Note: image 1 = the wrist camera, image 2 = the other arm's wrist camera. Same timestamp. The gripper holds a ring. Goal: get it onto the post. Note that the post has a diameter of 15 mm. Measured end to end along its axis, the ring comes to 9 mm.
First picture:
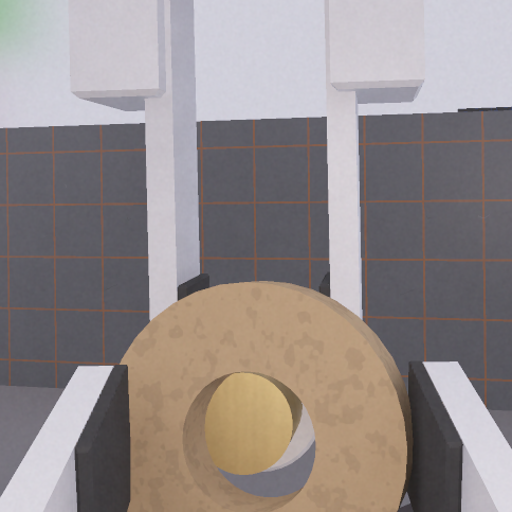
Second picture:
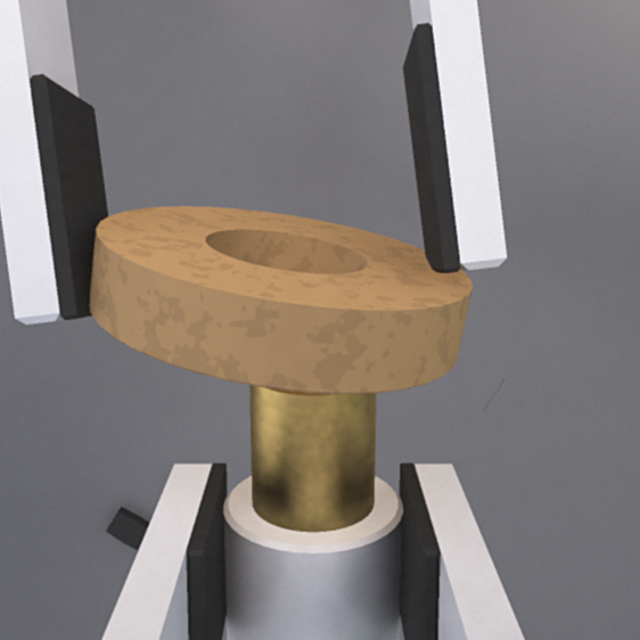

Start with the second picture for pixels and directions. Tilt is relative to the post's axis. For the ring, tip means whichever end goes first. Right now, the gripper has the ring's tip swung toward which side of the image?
Left
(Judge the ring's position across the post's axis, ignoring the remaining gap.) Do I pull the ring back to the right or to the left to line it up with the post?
right
